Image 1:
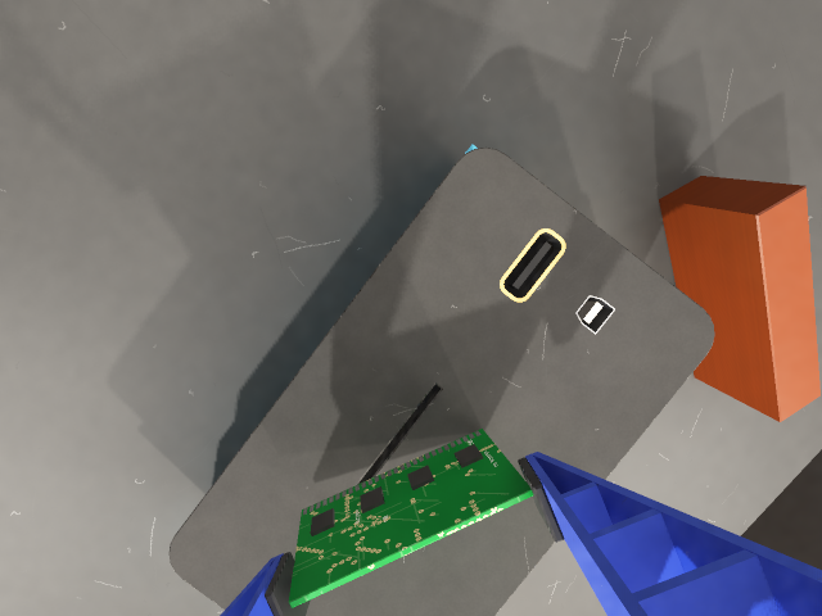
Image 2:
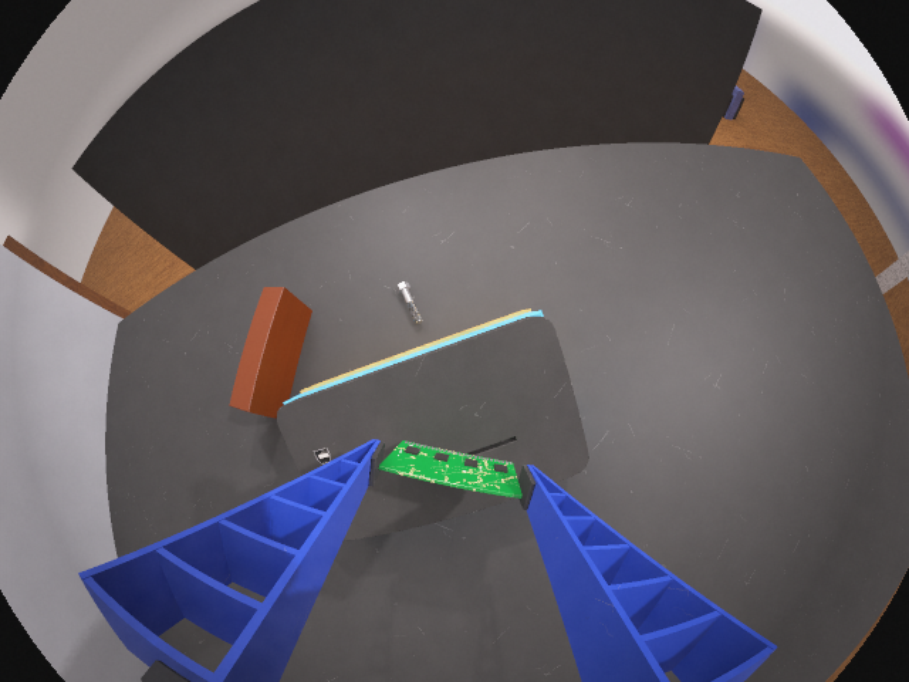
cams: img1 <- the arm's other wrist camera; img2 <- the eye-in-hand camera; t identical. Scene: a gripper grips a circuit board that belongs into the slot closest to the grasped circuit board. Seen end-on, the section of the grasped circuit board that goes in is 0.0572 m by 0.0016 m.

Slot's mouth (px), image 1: (379, 462)
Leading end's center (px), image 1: (394, 470)
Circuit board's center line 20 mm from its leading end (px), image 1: (402, 502)
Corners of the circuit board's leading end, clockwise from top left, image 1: (304, 508), (479, 429), (481, 434), (306, 513)
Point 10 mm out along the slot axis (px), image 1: (377, 475)
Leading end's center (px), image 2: (457, 453)
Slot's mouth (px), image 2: (463, 457)
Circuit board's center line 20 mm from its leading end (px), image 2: (454, 466)
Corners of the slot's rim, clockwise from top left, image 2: (411, 470), (514, 437), (515, 440), (413, 474)
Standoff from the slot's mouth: 3.3 mm
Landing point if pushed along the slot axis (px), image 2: (457, 451)
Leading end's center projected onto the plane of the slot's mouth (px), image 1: (394, 466)
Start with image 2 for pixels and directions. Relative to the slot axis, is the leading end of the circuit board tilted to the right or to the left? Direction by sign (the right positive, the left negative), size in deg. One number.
+5
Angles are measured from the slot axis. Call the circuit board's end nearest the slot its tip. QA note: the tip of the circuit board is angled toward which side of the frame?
Right
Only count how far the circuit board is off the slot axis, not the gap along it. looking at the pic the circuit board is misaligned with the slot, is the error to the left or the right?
to the left
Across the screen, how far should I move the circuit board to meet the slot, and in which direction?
2.9 mm to the right
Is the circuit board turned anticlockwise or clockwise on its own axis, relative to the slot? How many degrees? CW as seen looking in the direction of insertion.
30° clockwise
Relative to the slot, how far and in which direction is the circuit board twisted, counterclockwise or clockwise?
It's twisted 30° clockwise.
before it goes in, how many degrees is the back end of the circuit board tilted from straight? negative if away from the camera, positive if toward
+7°
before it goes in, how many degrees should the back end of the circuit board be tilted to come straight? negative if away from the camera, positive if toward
-7°
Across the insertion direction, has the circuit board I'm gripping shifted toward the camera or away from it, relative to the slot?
It has shifted toward the camera.
